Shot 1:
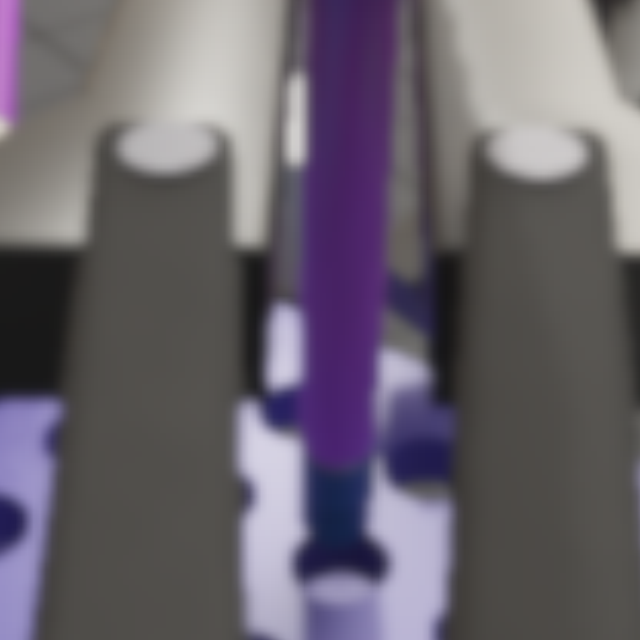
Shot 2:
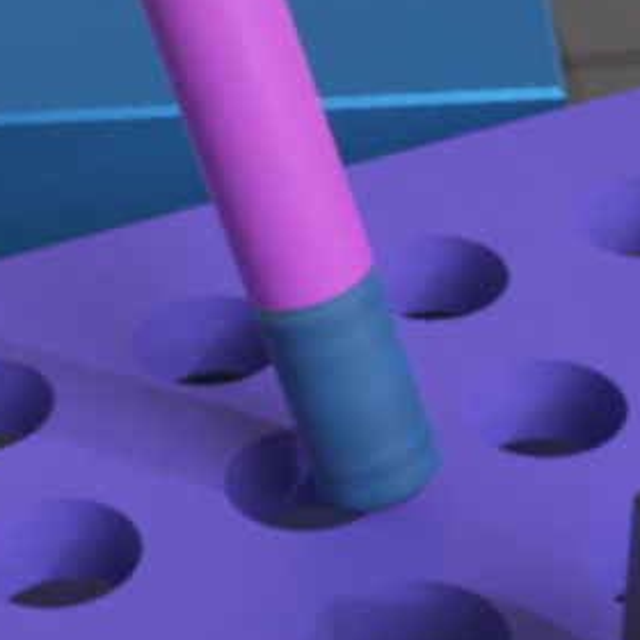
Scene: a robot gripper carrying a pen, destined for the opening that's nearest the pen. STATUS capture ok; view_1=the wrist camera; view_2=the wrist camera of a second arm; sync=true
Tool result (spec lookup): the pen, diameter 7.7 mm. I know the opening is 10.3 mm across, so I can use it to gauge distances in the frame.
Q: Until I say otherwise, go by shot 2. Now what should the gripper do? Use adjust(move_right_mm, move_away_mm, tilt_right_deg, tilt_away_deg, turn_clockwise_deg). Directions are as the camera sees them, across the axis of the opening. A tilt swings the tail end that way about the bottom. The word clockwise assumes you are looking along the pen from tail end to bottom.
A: adjust(-4.7, 2.3, 15, -9, 0)

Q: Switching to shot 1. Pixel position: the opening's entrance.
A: (340, 563)

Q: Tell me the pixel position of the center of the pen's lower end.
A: (334, 517)

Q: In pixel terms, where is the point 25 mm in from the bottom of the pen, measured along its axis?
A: (340, 369)

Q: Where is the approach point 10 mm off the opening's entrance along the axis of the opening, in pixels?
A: (340, 480)

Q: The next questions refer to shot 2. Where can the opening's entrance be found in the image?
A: (307, 478)

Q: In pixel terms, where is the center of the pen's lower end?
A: (384, 486)

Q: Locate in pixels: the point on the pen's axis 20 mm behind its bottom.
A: (282, 200)

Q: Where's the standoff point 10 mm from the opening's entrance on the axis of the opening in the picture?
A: (300, 347)

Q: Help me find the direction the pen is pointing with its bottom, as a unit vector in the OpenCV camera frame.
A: [0.33, 0.84, 0.42]

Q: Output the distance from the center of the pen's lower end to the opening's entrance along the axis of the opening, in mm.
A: 1

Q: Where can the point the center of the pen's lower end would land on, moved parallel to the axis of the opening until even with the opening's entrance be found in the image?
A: (384, 499)

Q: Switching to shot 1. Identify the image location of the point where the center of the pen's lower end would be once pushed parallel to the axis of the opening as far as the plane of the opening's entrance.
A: (334, 525)

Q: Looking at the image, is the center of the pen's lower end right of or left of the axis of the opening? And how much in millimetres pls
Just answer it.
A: 1 mm left
